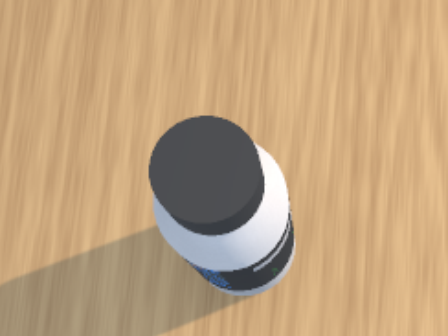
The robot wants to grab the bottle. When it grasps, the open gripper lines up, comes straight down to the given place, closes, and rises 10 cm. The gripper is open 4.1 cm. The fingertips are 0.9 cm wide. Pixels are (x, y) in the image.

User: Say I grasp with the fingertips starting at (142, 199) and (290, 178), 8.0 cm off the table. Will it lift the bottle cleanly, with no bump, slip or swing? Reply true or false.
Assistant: true
